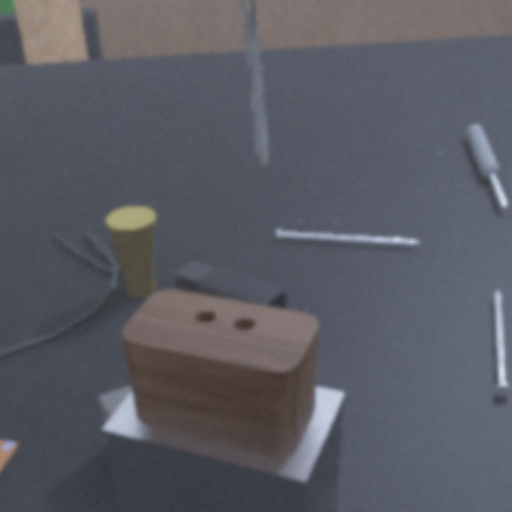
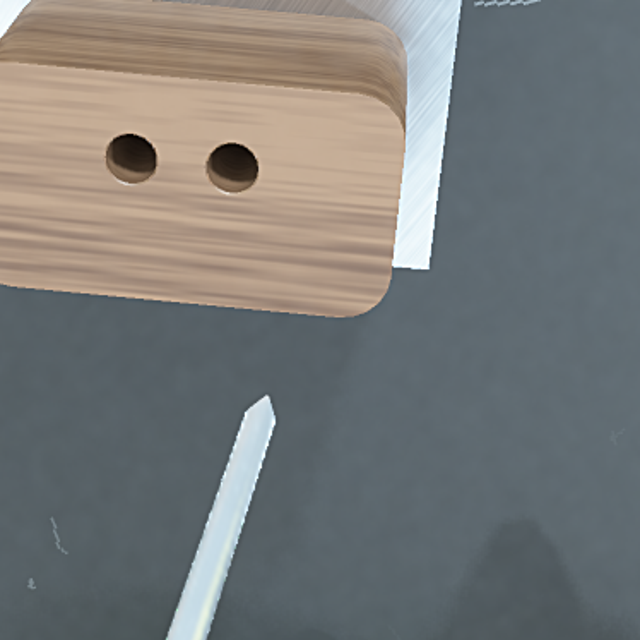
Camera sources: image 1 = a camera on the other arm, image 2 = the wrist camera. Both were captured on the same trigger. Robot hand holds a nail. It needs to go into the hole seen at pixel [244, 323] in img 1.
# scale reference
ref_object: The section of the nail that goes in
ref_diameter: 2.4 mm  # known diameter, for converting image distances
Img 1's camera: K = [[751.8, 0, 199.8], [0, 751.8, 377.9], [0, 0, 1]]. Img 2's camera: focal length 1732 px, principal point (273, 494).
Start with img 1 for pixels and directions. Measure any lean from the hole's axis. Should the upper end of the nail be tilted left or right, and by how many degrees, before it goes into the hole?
Right, 4 degrees

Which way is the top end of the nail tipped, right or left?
It's tipped left.

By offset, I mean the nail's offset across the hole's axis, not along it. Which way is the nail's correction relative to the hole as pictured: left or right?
Left

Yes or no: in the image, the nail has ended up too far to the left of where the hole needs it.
No

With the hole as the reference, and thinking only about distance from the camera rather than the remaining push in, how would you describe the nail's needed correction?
Further from the camera
